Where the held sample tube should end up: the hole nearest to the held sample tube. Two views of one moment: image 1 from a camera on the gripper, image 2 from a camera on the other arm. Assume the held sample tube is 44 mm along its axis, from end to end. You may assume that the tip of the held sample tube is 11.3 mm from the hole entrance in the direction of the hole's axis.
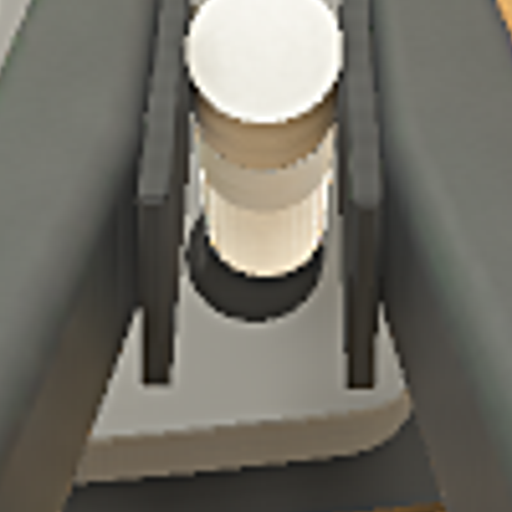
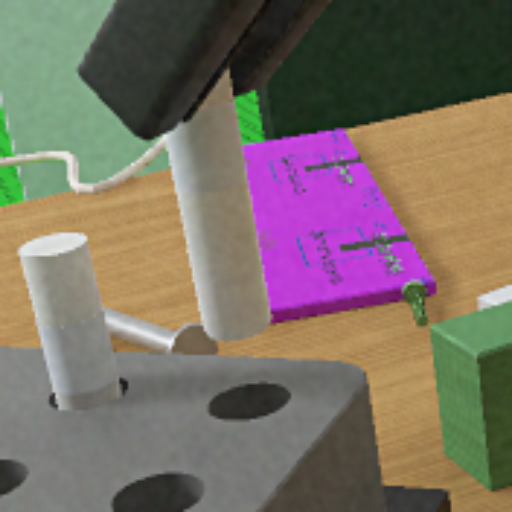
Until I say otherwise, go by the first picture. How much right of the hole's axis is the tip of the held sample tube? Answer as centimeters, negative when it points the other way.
0.09
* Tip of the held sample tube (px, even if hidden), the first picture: (265, 221)
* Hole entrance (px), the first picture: (254, 255)
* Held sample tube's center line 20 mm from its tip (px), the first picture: (264, 154)
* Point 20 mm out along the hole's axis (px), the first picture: (253, 196)
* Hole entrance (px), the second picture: (249, 401)
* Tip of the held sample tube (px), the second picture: (238, 328)
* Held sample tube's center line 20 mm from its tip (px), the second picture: (214, 195)
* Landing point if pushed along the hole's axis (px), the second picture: (251, 398)
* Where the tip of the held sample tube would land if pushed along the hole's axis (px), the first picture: (265, 253)
